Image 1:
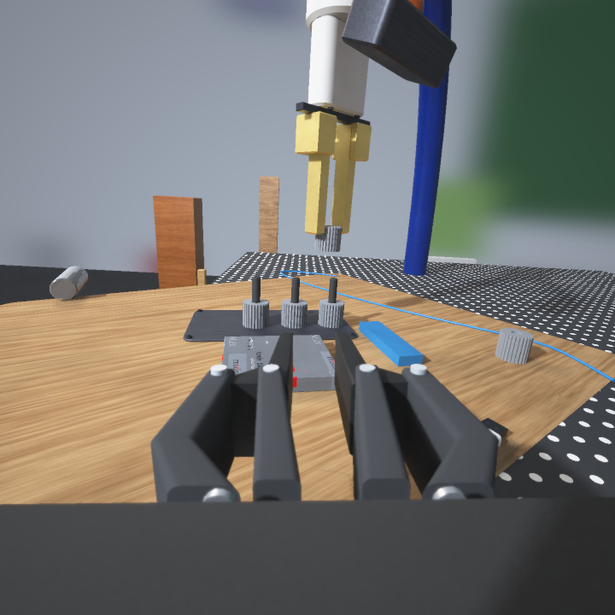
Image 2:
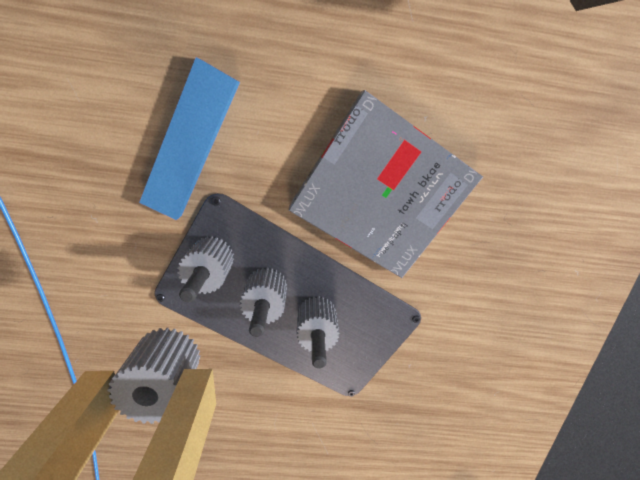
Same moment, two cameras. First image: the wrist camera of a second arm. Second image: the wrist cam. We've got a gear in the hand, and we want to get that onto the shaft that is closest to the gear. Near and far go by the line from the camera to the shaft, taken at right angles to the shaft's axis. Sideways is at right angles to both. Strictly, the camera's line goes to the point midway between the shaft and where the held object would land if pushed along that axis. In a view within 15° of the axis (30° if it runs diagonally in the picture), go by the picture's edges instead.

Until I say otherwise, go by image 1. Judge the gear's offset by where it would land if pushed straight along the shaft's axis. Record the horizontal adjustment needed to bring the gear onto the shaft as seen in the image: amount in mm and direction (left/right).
8.5 mm right
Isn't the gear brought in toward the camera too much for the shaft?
No
